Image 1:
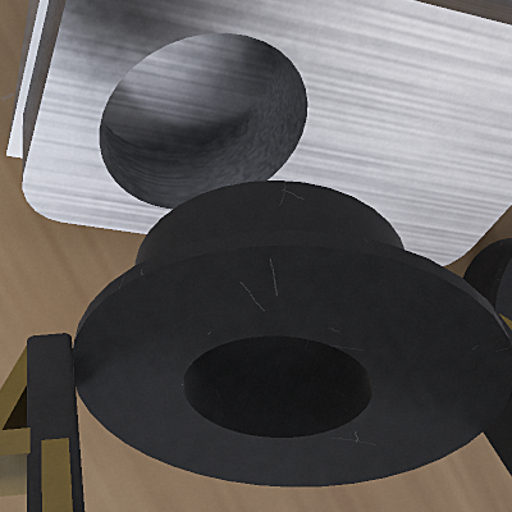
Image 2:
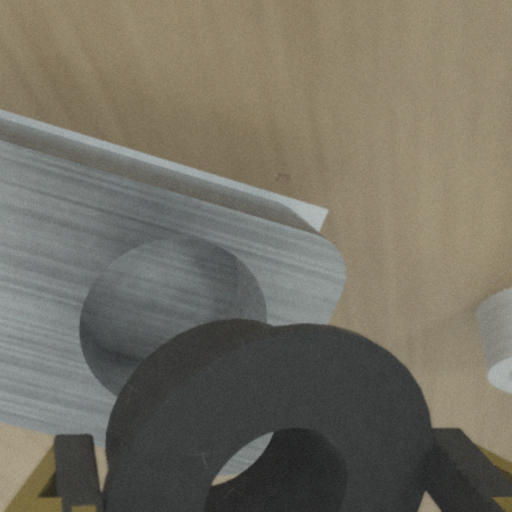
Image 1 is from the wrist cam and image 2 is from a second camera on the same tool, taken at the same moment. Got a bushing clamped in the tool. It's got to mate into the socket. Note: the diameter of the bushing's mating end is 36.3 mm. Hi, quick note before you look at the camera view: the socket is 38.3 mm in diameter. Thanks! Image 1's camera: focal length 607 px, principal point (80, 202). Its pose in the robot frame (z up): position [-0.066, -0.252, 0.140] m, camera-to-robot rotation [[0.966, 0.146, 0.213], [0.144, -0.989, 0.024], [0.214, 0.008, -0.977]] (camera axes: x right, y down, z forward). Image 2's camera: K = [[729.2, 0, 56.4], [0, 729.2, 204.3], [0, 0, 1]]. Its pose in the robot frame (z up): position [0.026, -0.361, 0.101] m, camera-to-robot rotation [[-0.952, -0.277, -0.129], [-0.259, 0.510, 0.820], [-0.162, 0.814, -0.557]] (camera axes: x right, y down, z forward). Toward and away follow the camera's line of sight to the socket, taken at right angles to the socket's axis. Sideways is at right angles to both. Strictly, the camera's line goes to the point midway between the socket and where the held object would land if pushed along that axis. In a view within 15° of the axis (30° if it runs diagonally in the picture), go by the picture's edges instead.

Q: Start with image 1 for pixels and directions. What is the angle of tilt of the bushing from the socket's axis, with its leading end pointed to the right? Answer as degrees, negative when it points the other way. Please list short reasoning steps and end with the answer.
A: Leading end at (264, 281)
10 mm back along its center line: (269, 340)
If it were straight, that would be at (287, 339)
The difference has a component of 16.9 px to the left
At about 8.06 px/mm, that's 16.9 / 8.06 = 2.1 mm
Its rear end leans asin(2.1 / 10) = 12° that way, so its leading end points to the right
Final answer: 12
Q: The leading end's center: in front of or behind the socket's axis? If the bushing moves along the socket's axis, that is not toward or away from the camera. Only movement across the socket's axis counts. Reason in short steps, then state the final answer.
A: Image 1: leading end at (264, 281), socket at (202, 131)
Image 2: leading end at (215, 426), socket at (173, 327)
Let g be the gap along the axis, d the offset away from image 1's camera, and s the offset to the right in image 1
s ≈ 0.1 mm
In image 1 it looks 22.6 mm out along the axis: 0.6 g + 0.8 d = 22.6
In image 2 it looks 16.3 mm out along the axis: 0.48 g - 0.88 d - 0.03 s = 16.3
Solving: g = 36.1 mm, d = 1.2 mm
Final answer: behind
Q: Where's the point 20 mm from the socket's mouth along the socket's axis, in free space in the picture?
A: (230, 201)
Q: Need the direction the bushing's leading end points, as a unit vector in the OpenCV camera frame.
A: [0.15, -0.66, 0.74]
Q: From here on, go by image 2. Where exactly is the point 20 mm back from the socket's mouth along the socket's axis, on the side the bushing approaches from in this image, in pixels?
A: (195, 378)
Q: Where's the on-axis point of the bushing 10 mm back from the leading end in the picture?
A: (248, 465)
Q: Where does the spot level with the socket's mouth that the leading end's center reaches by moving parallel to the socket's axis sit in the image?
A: (170, 322)
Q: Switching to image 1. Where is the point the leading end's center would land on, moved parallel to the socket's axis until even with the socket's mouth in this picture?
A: (205, 135)
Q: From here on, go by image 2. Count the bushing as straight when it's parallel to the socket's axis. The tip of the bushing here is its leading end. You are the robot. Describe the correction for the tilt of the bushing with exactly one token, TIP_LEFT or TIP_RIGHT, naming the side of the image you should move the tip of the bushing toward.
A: TIP_RIGHT
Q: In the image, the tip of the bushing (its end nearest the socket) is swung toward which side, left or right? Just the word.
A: left
